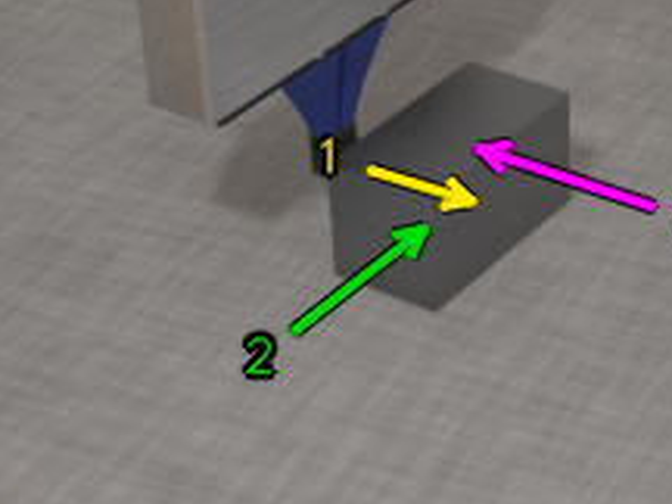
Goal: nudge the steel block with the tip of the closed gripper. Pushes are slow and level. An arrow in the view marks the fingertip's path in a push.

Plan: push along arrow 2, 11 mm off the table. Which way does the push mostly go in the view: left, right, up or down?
right

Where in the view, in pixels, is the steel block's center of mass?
(452, 182)

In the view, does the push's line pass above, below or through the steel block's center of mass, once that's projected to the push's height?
Through it

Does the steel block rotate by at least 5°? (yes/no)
no
